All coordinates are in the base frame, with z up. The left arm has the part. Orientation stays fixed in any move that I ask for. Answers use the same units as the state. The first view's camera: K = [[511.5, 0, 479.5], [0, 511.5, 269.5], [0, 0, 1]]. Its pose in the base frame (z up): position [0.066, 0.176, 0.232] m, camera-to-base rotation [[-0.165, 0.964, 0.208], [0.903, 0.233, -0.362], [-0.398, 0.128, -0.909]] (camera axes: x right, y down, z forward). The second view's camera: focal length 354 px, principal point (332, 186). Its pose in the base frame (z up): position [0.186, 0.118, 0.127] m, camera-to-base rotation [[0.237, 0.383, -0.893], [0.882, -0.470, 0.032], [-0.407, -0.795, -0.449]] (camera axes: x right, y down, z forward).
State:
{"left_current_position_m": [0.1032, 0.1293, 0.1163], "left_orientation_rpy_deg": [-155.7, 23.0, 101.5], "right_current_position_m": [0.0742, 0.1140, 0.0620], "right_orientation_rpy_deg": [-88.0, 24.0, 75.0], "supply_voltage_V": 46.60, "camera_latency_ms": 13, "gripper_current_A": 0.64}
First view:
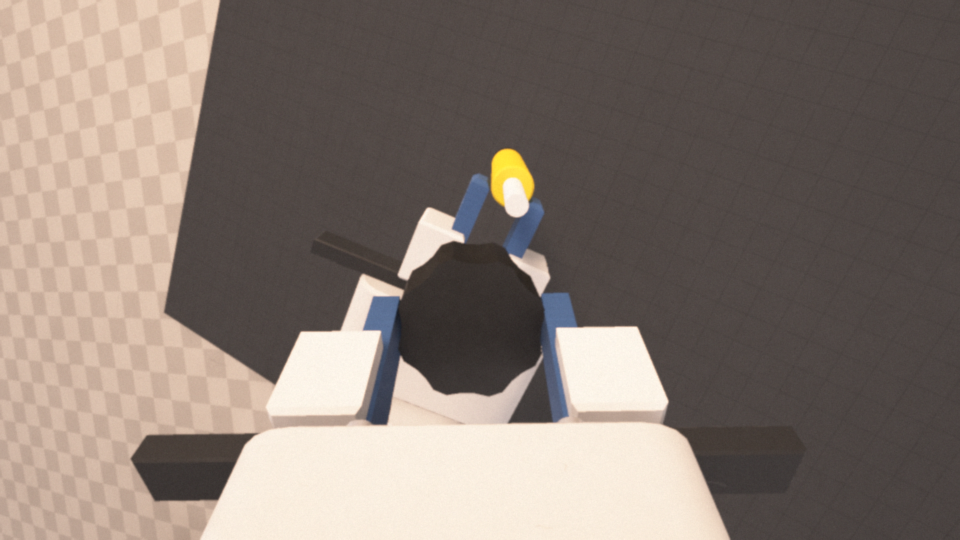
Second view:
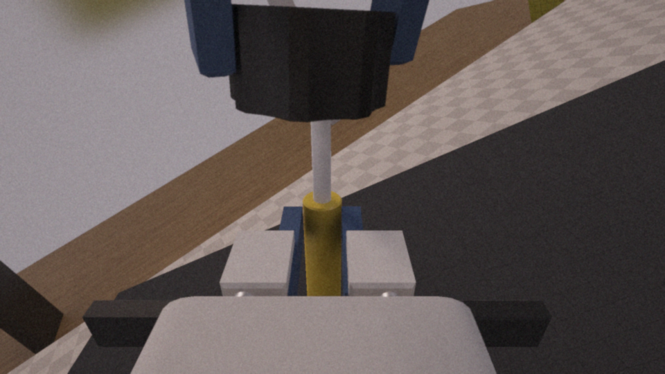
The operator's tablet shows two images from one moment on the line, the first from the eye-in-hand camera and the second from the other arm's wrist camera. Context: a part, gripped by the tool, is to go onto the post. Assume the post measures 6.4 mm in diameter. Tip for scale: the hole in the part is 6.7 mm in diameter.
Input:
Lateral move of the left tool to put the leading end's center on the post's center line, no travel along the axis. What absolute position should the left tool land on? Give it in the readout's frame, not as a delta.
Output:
[0.0771, 0.1380, 0.1154]
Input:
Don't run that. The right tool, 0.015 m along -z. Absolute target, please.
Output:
[0.0742, 0.1140, 0.0470]
